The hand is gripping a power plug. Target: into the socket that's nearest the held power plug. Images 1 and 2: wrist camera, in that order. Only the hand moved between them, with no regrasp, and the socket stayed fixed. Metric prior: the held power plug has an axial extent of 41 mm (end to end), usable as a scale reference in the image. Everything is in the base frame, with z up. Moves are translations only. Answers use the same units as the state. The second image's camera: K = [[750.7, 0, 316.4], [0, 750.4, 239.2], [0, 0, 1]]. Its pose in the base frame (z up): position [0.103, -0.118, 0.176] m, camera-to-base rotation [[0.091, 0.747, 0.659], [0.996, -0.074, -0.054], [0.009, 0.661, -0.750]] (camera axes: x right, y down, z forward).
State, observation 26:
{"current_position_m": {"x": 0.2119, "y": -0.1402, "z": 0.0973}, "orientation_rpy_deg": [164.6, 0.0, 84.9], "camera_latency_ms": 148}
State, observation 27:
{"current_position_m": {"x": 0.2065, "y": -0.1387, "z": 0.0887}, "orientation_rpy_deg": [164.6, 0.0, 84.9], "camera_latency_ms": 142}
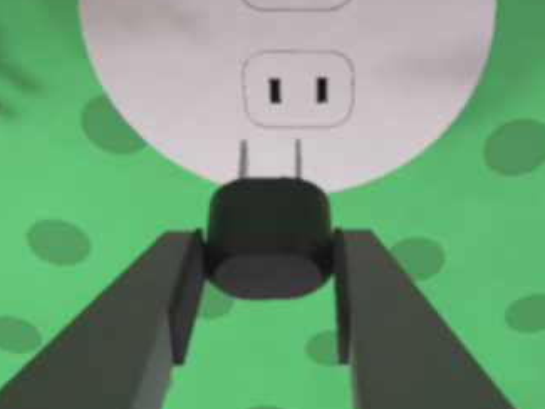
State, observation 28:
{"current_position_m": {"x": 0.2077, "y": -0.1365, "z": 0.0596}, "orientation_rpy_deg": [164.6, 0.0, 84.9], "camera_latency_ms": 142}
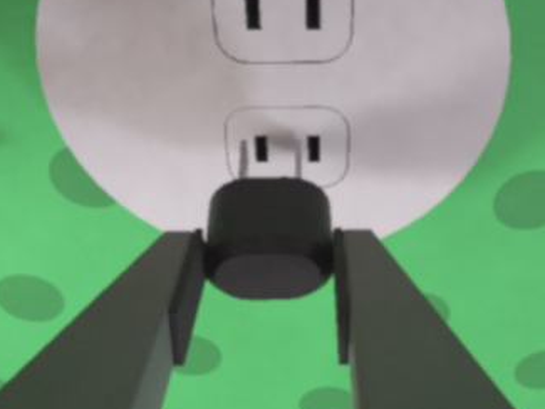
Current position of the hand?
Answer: {"x": 0.2077, "y": -0.1365, "z": 0.0596}
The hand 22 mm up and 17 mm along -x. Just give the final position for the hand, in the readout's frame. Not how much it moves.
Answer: {"x": 0.1907, "y": -0.1365, "z": 0.0816}
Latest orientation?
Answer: [164.6, 0.0, 84.9]
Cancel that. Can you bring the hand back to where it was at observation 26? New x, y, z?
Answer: {"x": 0.2119, "y": -0.1402, "z": 0.0973}
